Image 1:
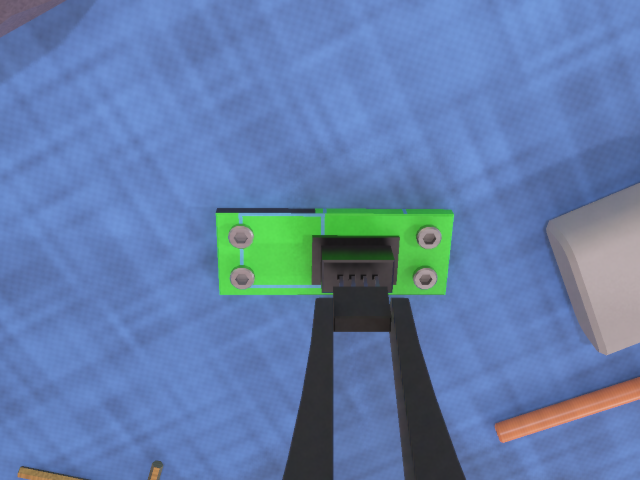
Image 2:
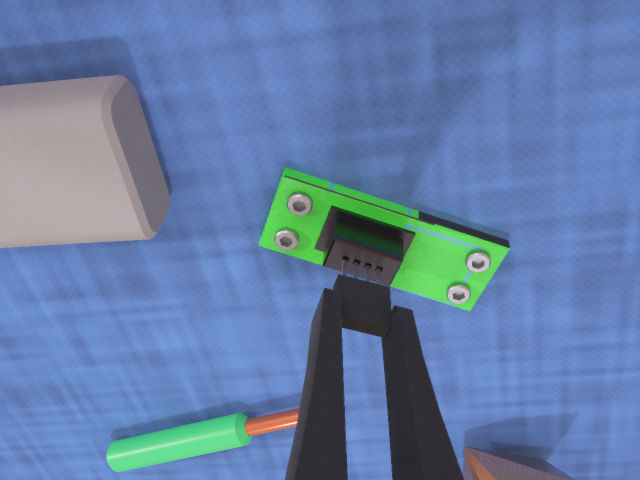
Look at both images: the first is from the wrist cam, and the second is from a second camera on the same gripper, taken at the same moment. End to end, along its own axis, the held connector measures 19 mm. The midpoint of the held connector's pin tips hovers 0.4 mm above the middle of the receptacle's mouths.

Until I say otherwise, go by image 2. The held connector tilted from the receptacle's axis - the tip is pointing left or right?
left

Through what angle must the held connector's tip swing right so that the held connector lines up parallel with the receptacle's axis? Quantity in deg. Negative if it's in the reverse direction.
3.0

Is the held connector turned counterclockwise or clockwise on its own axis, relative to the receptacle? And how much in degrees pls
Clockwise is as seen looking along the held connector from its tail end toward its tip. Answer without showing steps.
counterclockwise, 1.5 degrees

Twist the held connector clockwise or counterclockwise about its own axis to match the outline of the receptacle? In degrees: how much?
clockwise, 1.5 degrees

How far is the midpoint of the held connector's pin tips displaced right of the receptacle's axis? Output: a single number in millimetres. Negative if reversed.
-0.2

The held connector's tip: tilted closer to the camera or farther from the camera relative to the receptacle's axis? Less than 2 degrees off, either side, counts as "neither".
neither
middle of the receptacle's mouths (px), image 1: (358, 277)
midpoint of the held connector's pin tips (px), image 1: (358, 277)
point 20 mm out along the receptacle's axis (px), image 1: (366, 325)
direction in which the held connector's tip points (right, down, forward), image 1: [0.00, -0.44, 0.90]
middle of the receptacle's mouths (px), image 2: (362, 264)
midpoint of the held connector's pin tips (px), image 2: (361, 265)
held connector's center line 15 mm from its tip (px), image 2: (361, 313)
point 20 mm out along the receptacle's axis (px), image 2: (357, 329)
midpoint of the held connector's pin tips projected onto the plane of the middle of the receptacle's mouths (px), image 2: (361, 264)
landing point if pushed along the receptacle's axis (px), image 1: (358, 276)

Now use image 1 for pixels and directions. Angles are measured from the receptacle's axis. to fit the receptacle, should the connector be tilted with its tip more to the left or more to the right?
left
